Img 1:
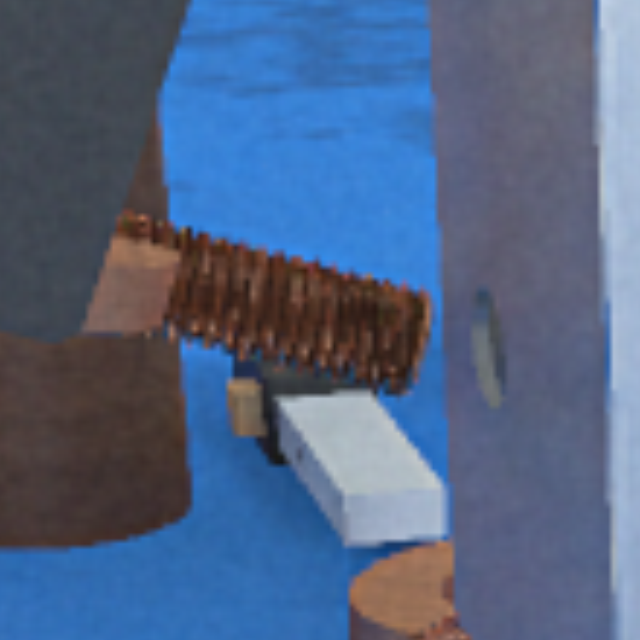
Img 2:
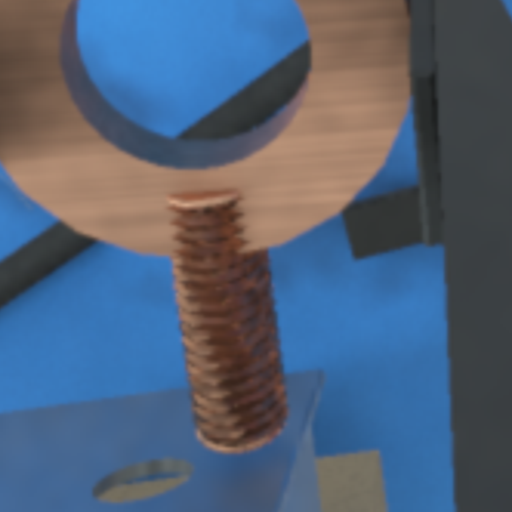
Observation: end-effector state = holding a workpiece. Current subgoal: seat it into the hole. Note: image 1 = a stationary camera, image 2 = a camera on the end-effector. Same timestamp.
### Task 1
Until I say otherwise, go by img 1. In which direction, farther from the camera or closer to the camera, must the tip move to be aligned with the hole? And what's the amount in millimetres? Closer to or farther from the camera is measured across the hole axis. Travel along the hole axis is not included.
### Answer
Closer, 10.6 mm
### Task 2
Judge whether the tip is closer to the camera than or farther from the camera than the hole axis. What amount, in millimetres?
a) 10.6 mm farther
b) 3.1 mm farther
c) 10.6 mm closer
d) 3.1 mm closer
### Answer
a
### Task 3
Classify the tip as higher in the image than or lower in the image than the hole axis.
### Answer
Higher
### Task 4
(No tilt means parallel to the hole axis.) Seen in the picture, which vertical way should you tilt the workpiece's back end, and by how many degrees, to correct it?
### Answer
Down, 20°
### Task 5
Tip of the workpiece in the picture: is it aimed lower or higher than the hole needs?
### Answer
lower
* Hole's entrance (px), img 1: (488, 348)
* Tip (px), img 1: (414, 345)
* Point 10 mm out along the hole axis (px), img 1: (371, 359)
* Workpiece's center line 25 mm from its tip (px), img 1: (128, 270)
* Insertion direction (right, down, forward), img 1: [0.92, -0.12, 0.38]
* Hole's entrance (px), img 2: (143, 479)
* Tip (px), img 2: (242, 422)
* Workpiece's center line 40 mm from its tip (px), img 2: (195, 71)
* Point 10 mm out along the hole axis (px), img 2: (131, 380)
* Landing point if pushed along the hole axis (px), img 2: (246, 458)
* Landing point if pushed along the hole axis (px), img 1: (456, 341)
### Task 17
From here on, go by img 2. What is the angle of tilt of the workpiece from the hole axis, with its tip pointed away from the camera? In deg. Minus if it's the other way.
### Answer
20
